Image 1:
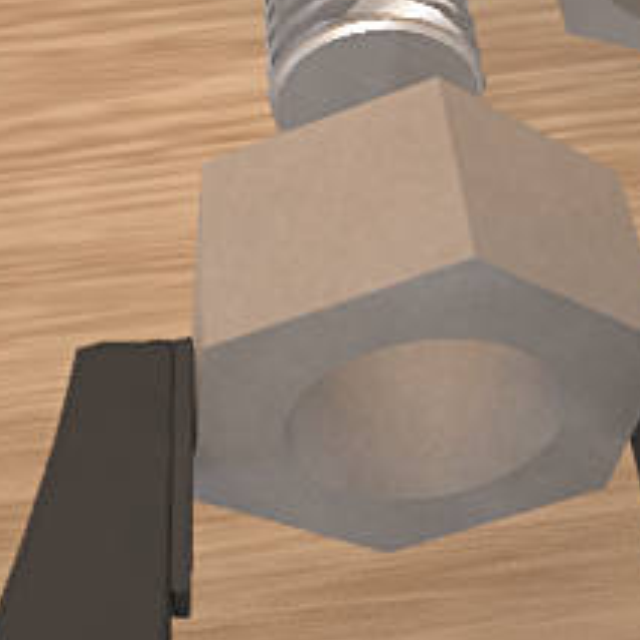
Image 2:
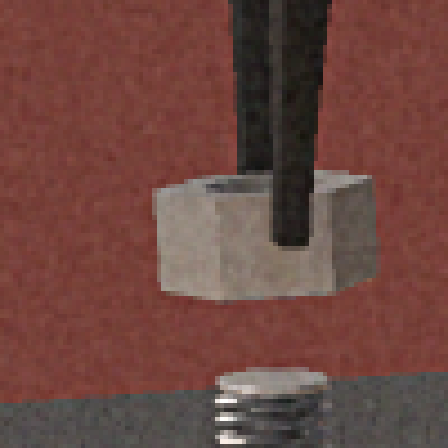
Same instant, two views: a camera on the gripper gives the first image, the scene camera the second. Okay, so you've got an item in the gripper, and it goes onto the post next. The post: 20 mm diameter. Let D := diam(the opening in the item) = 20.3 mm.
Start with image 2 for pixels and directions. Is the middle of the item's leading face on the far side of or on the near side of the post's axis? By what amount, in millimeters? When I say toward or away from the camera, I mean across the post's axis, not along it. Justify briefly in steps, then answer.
Image 2: leading end at [270, 284], post at [272, 378]
Image 1: leading end at [397, 244], post at [378, 104]
Let g be the gap along the axis, d the offset away from image 2's camera, and s the offset to the right in image 2
s ≈ -0.1 mm
In image 2 it looks 15.9 mm out along the axis: 0.98 g + 0.18 d = 15.9
In image 1 it looks 0.0 mm across the axis (right is positive): 0.95 d - 0.31 s = 0.0
Solving: g = 16.2 mm, d = 0.0 mm
Answer: 0.0 mm
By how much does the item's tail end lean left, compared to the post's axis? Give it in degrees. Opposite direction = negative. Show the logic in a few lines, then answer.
Leading end at [270, 284]
10 mm back along its center line: [266, 225]
If it were straight, that would be at [269, 225]
The difference has a component of 2.6 px left
At about 5.96 px/mm, that's 2.6 / 5.96 = 0.4 mm
Its tail end leans asin(0.4 / 10) = 2° that way, so its leading end points right
Answer: 2
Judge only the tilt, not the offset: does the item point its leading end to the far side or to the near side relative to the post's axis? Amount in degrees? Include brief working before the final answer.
If it were straight, the item would be seen about 81° from end-on
It's seen about 81° from end-on
Its tail end leans 81 - 81 = 0°
Answer: 0°
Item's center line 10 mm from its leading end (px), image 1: [412, 345]
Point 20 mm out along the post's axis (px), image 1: [402, 284]
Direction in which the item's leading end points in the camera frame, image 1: [-0.12, -0.69, 0.72]
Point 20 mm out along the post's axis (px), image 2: [270, 261]
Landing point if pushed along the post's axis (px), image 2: [272, 378]
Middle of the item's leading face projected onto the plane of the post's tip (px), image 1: [378, 103]
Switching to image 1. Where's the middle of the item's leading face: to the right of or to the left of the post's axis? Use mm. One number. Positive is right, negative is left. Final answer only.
0.0
